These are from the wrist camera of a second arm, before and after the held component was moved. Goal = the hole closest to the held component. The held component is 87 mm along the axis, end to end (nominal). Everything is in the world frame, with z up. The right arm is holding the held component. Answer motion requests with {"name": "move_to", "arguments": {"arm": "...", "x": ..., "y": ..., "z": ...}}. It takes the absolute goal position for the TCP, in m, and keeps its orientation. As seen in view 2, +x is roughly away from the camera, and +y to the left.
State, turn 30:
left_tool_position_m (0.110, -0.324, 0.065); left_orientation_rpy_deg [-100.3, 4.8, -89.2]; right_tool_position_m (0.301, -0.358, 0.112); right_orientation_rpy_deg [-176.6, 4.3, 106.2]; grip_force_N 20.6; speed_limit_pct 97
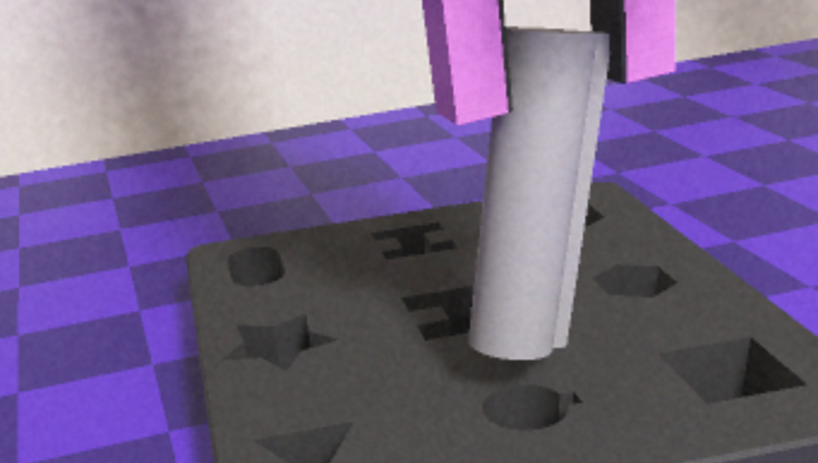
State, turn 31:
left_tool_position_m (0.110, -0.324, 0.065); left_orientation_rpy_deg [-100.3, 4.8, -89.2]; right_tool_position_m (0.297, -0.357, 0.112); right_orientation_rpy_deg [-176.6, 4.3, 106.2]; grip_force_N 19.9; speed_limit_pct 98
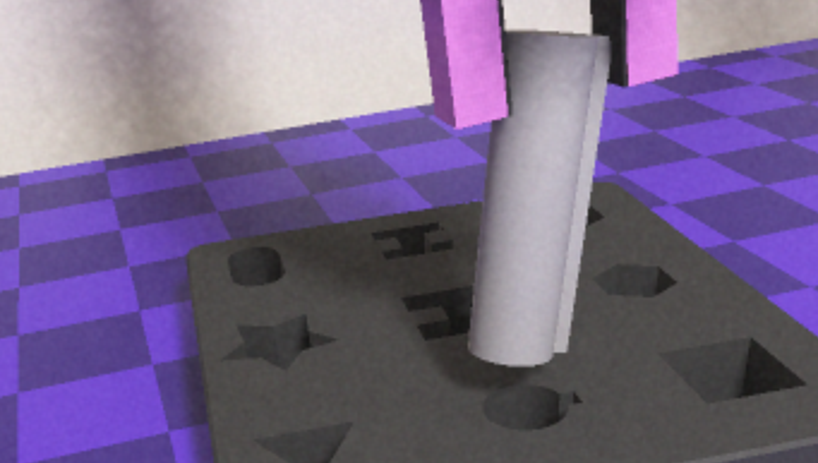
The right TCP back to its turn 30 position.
{"name": "move_to", "arguments": {"arm": "right", "x": 0.301, "y": -0.358, "z": 0.112}}
